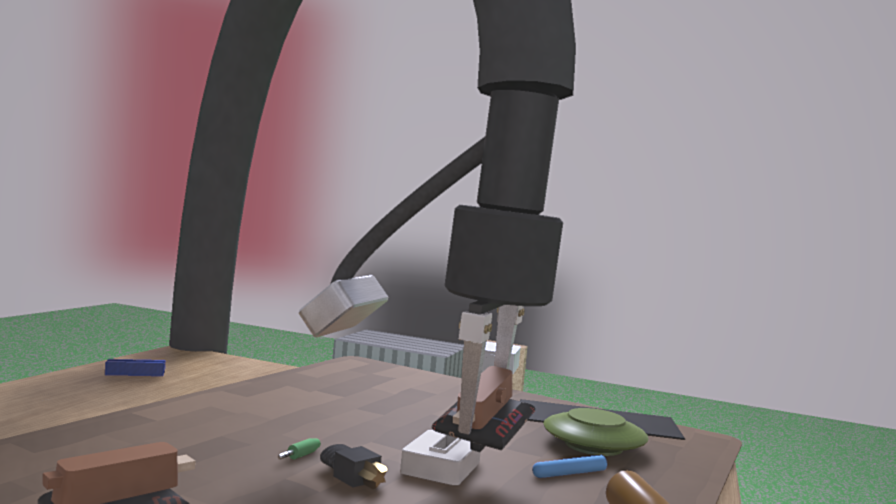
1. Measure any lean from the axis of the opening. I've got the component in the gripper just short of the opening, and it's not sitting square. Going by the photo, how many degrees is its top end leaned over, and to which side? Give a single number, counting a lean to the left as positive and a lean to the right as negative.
3.3°
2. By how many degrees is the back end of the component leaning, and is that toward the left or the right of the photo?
3.3°, toward the left.
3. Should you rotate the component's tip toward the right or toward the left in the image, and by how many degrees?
Toward the left, 3.3°
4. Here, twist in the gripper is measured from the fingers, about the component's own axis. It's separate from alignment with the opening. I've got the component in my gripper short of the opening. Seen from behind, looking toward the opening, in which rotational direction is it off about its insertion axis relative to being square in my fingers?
Clockwise
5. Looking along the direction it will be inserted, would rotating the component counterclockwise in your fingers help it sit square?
Yes
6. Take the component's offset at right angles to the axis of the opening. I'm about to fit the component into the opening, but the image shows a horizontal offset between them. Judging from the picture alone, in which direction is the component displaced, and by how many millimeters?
Right, 26.8 mm.
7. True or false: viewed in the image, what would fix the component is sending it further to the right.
False
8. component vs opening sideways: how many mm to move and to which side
26.8 mm, left
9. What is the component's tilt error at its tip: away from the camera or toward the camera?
The tip is off by 12.2° away from the camera.
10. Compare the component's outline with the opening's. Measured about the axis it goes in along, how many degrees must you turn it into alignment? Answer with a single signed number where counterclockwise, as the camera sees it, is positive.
+7.5 degrees
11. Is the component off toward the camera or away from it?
toward
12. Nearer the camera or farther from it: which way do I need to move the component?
Farther from it.
